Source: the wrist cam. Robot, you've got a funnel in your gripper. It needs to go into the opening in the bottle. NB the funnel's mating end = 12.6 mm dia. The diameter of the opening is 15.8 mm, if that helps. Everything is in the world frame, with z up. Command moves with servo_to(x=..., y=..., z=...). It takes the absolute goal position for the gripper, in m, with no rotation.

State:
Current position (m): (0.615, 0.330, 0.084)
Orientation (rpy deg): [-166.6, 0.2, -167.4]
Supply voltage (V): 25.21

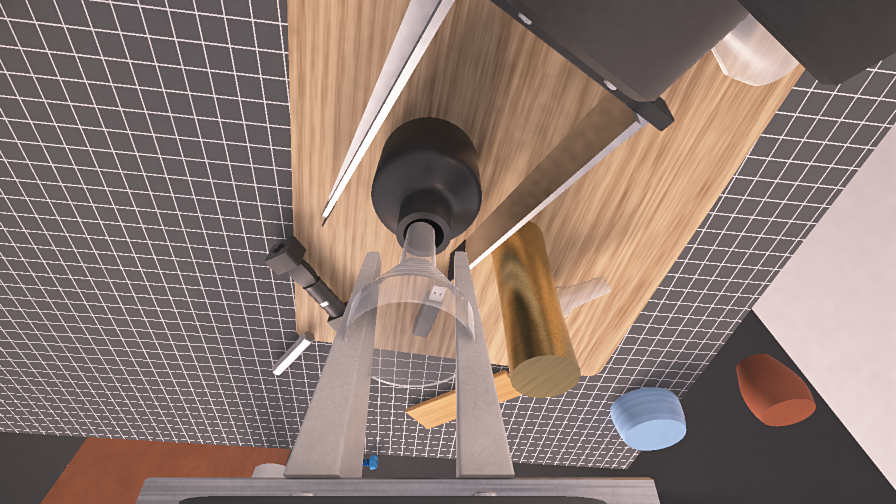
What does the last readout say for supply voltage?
25.21 V

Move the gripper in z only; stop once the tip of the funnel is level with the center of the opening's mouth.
servo_to(x=0.615, y=0.330, z=0.078)

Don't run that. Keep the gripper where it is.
servo_to(x=0.615, y=0.330, z=0.084)
